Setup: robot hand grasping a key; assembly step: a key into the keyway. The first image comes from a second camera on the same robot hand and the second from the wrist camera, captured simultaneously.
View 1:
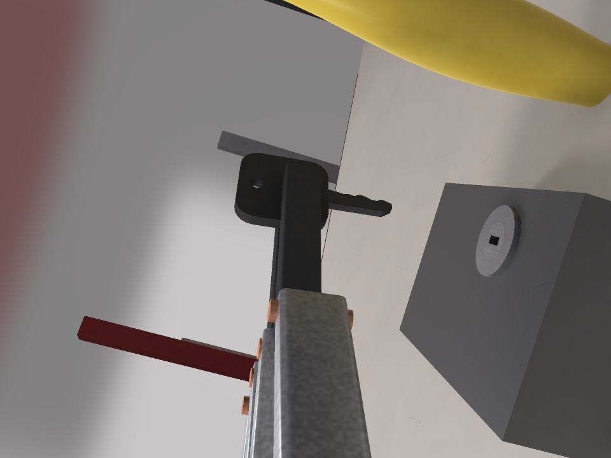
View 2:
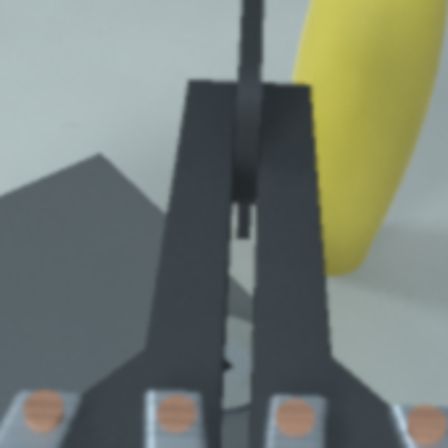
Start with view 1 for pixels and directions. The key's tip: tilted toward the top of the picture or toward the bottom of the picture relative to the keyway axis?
up

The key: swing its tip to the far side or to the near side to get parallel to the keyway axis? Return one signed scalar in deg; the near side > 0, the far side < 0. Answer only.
1

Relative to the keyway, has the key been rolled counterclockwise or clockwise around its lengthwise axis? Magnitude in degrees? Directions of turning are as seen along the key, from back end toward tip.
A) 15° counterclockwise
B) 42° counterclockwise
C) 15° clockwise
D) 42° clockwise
D

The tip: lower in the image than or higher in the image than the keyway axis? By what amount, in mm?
higher, 0.3 mm

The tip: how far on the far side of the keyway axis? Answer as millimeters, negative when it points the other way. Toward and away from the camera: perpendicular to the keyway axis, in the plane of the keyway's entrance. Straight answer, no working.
-1.2

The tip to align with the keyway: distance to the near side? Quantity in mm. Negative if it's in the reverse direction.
-1.2
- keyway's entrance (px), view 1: (494, 240)
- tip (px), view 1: (390, 208)
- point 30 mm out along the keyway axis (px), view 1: (404, 213)
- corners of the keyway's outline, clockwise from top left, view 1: (491, 235), (499, 237), (497, 245), (488, 243)
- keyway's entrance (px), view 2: (219, 359)
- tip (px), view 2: (243, 235)
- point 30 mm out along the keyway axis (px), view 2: (234, 252)
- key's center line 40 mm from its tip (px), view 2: (250, 61)
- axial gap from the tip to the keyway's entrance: 35.0 mm
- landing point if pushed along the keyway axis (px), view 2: (224, 362)
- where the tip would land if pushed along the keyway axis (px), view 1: (496, 240)
